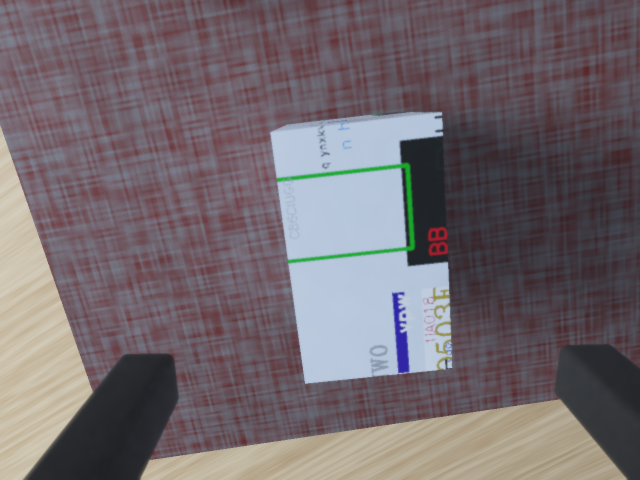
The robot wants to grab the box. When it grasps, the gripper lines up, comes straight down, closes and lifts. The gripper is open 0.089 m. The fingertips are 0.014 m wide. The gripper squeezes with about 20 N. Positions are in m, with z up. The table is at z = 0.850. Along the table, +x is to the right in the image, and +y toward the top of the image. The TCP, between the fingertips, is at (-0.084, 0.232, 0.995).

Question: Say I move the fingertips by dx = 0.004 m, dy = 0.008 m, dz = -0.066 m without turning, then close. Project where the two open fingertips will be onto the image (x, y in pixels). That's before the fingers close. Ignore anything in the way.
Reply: (238, 257) and (480, 252)

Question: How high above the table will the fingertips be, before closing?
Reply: 0.079 m

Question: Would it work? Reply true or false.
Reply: true

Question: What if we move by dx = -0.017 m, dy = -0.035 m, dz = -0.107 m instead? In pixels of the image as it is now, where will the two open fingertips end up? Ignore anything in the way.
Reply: (214, 318) and (400, 314)

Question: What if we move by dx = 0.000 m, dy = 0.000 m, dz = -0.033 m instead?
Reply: (209, 316) and (500, 310)

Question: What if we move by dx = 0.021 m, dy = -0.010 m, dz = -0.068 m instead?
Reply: (285, 302) and (517, 297)

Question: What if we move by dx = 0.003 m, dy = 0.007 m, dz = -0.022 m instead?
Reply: (211, 310) and (530, 304)
